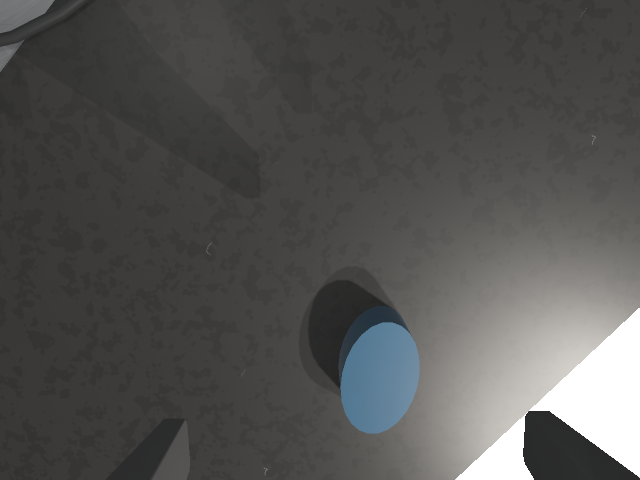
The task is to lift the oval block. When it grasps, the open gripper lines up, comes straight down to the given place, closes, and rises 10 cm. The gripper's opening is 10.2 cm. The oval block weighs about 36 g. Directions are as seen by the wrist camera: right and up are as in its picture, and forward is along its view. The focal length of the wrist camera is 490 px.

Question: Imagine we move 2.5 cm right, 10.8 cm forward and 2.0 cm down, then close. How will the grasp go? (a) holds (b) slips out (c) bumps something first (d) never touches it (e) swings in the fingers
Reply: a
